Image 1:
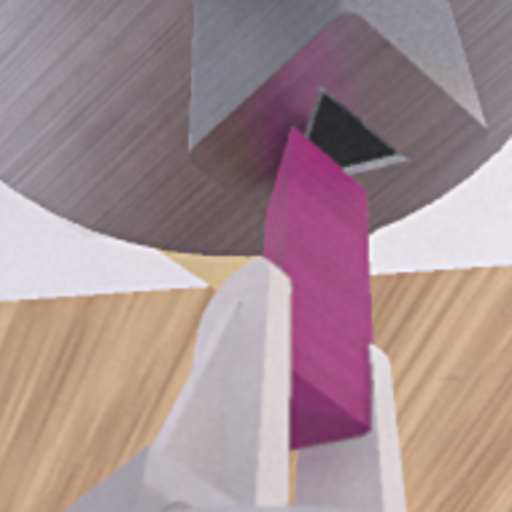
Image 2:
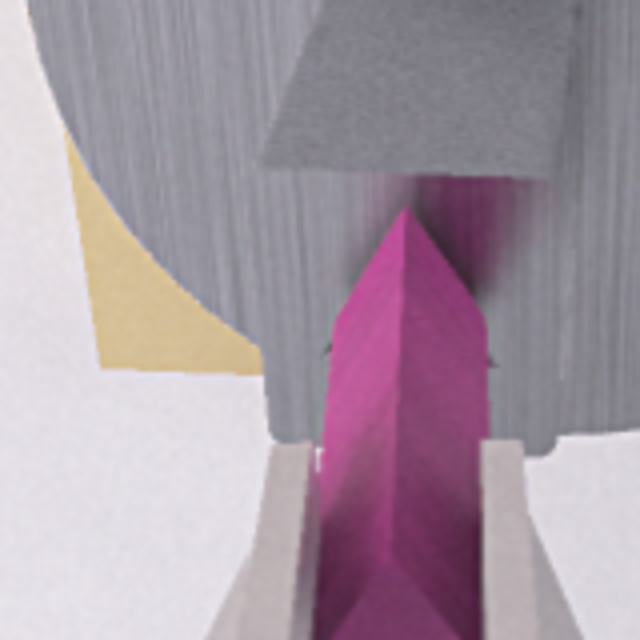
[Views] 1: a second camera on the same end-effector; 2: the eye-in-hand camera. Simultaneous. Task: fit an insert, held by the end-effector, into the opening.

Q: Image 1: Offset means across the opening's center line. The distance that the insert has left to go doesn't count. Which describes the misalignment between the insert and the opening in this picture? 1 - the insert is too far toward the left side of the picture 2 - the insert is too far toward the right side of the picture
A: 1

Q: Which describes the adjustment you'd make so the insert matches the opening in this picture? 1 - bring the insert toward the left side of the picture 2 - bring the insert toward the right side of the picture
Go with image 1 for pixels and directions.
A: 2

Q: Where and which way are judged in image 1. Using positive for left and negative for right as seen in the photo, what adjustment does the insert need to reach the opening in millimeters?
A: -5.1 mm

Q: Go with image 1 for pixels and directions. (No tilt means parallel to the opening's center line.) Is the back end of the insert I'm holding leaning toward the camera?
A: Yes.

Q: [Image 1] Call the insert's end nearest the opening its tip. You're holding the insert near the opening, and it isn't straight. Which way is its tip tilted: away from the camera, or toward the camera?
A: away

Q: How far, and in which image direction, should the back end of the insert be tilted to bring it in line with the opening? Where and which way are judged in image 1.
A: 4° to the right

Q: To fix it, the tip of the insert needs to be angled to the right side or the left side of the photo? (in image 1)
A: It needs to be angled to the left side.

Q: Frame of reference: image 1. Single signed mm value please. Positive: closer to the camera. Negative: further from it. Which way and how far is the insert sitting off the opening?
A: -3.4
